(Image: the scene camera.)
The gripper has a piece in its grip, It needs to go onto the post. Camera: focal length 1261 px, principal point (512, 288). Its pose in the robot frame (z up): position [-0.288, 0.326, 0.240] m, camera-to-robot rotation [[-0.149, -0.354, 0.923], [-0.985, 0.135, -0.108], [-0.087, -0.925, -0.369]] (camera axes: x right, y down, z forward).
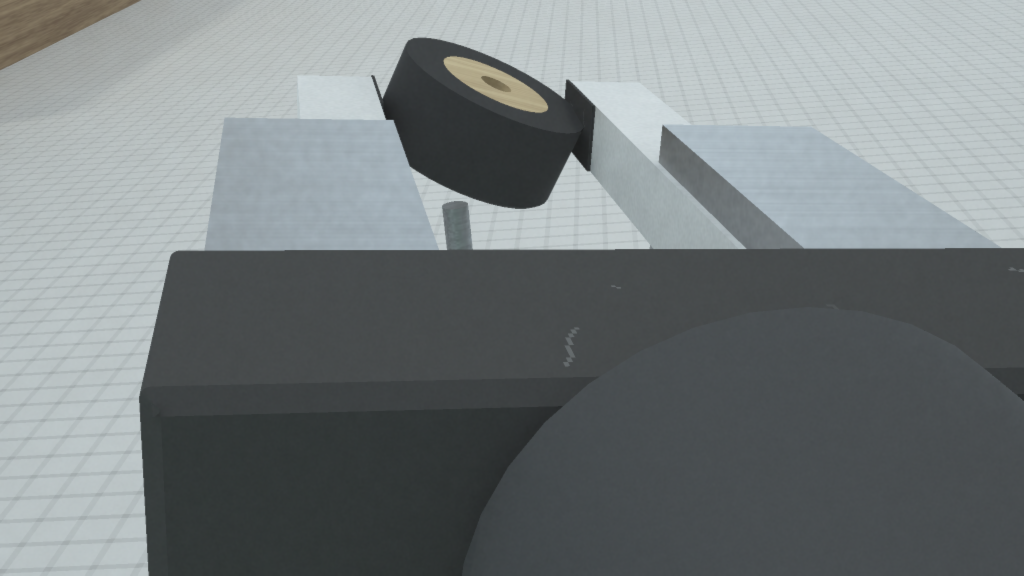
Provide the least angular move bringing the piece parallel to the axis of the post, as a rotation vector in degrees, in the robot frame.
[-29, 7, 0]
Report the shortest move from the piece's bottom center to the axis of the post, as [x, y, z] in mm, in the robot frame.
[0.5, 1.9, 0.0]
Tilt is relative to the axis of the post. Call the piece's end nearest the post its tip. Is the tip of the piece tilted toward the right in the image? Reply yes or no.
no
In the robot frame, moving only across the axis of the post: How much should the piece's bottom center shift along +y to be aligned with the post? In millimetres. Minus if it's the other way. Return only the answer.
1.9
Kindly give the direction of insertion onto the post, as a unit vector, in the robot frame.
[0.00, 0.00, -1.00]
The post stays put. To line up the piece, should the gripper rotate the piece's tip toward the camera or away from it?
Rotate the tip 5° toward the camera.
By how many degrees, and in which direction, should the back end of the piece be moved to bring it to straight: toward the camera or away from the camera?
5°, away from the camera
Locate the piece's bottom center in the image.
(460, 160)
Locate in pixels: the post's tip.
(455, 205)
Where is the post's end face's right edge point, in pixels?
(468, 203)
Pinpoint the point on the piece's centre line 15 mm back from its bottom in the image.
(493, 90)
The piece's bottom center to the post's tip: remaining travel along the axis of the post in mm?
8.7 mm
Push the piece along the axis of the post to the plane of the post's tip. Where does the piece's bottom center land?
(465, 204)
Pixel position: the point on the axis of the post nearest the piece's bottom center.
(450, 161)
